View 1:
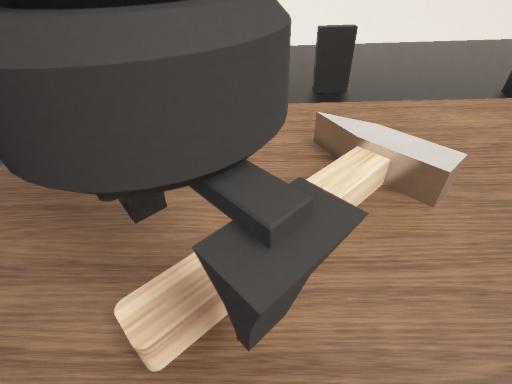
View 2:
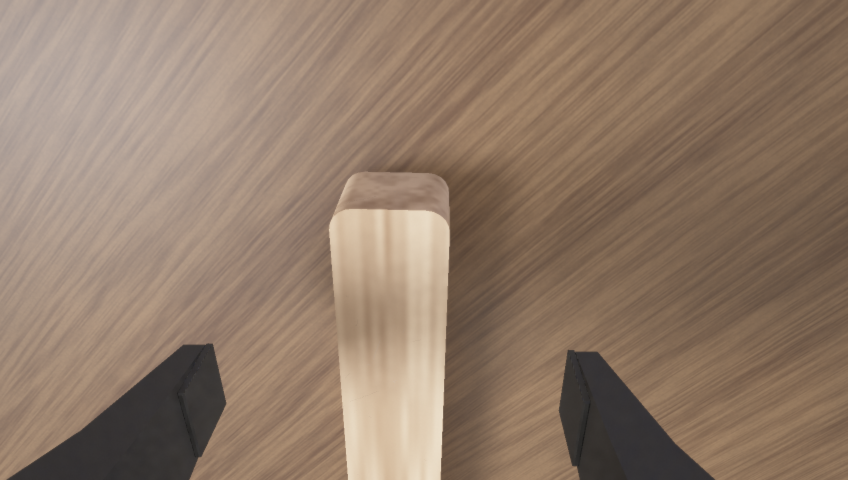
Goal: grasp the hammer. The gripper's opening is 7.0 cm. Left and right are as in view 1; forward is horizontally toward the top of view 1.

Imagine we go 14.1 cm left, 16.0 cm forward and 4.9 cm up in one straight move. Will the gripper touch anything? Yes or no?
No
